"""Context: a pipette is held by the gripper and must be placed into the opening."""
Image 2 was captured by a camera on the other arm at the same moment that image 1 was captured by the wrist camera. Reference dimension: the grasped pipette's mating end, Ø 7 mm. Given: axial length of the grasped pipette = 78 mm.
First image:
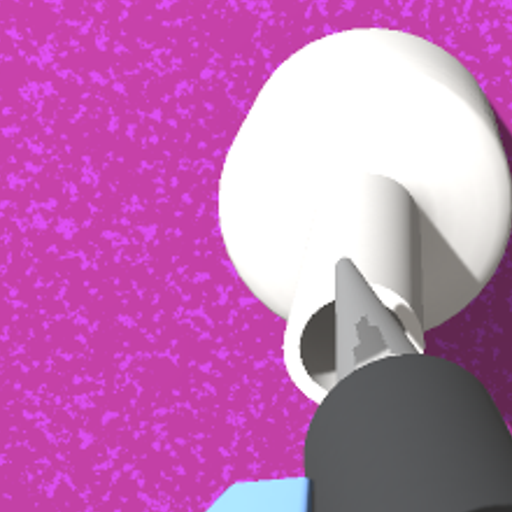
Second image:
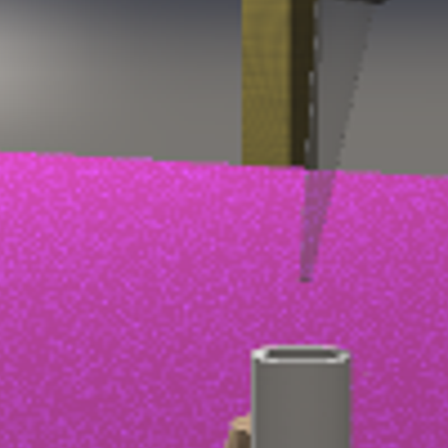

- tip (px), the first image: [344, 265]
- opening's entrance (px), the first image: [354, 347]
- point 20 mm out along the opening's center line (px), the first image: [343, 458]
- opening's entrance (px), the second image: [301, 354]
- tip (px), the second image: [304, 281]
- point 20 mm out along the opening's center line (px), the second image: [302, 184]
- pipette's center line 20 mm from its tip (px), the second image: [328, 117]
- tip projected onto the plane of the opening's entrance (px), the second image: [304, 339]
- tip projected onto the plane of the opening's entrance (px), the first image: [348, 237]

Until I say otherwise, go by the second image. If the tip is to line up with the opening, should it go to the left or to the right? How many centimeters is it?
0.03 cm left

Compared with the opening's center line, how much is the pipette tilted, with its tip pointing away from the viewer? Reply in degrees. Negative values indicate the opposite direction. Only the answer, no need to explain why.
-3

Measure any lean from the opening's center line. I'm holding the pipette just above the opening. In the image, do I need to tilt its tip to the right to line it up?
Yes

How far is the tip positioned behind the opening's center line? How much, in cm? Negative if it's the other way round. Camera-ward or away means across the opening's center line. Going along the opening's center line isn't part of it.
0.98
